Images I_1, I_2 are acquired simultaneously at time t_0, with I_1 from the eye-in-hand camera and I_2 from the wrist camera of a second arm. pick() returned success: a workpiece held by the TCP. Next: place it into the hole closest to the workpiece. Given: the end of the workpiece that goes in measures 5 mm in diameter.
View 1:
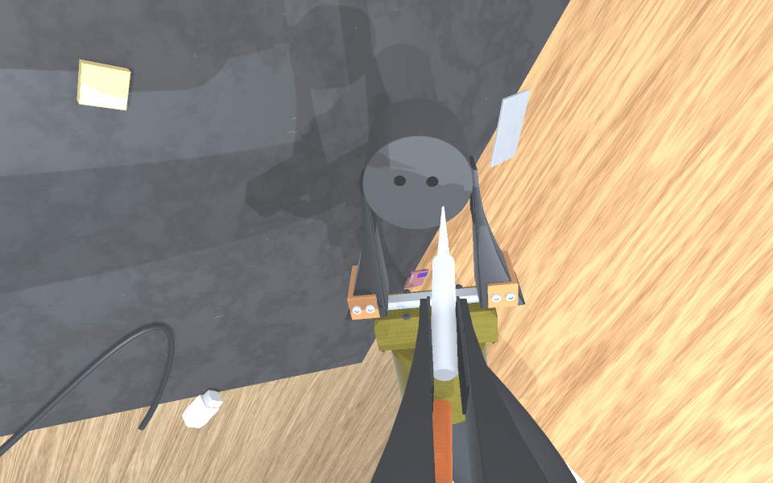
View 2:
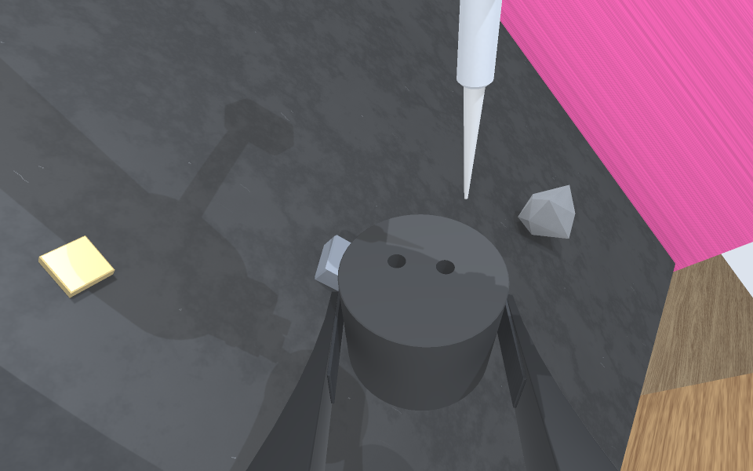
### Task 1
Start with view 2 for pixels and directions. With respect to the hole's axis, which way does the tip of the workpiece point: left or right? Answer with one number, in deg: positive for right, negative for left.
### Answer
3.1
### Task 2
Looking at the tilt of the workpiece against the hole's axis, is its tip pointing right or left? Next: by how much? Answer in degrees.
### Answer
right, 3.1°
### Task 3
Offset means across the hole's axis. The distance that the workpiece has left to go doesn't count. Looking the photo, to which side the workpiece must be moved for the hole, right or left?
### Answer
Left
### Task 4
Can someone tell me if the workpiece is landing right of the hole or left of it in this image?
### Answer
It's landing right of it.
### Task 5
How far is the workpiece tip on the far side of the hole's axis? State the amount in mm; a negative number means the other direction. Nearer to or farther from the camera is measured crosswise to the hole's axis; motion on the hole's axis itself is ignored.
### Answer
3.9
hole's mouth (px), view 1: (432,181)
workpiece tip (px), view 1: (443,207)
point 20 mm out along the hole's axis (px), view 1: (434,205)
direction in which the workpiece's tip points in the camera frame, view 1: [0.08, -0.66, 0.75]
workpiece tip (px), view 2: (465,197)
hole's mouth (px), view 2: (445,267)
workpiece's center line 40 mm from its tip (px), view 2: (476,57)
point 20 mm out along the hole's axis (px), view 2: (450,221)
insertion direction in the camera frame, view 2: [0.03, 0.69, 0.72]
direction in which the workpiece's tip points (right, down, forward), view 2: [0.08, 0.69, 0.72]
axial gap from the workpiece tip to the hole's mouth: 26.2 mm
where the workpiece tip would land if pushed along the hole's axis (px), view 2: (456,259)
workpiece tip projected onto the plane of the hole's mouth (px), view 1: (439,175)
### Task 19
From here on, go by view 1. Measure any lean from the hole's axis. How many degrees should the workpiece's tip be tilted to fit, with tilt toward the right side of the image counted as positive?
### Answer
-3.1°
